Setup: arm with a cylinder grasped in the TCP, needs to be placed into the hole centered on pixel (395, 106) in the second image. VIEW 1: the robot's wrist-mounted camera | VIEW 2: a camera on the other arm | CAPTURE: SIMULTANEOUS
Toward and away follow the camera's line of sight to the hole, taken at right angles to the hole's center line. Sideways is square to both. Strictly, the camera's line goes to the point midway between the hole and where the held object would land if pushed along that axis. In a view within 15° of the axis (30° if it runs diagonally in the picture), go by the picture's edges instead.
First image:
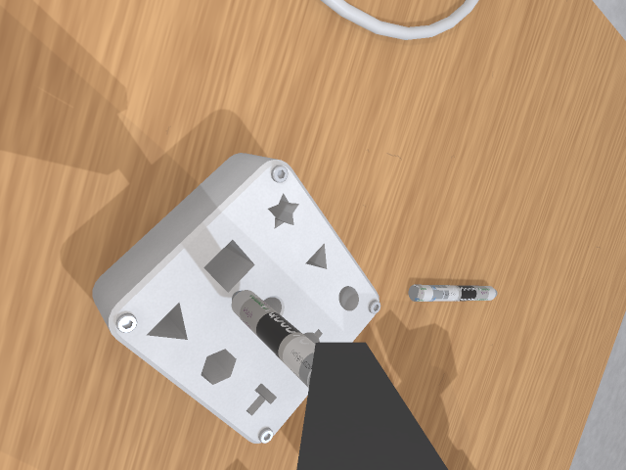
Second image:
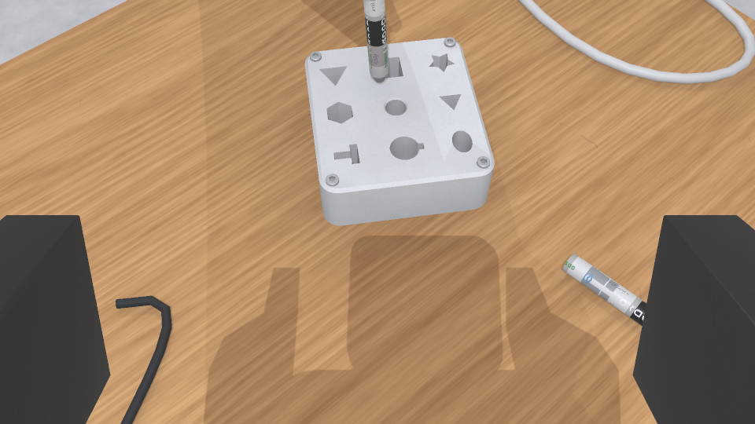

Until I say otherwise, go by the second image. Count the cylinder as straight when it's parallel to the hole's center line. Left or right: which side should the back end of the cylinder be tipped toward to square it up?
Right

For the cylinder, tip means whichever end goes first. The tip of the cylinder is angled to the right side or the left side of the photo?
It is angled to the right side.

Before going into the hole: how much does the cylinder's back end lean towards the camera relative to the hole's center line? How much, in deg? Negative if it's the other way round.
-1

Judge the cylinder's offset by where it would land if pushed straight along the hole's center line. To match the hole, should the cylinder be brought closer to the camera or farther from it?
Closer

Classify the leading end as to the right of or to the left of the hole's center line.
Left

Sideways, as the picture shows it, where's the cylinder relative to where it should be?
Too far left
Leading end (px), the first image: [238, 297]
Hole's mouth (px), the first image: [271, 310]
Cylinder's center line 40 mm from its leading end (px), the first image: [297, 352]
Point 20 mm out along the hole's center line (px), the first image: [302, 333]
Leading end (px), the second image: [379, 79]
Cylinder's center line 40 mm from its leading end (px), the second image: [374, 9]
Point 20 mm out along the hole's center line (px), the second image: [396, 75]
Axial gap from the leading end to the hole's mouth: 2.3 mm
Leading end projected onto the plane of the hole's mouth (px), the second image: [379, 82]
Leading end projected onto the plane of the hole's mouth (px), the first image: [235, 294]

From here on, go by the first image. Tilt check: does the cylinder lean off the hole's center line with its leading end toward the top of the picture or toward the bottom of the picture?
Up

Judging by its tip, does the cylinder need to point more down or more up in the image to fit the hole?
down
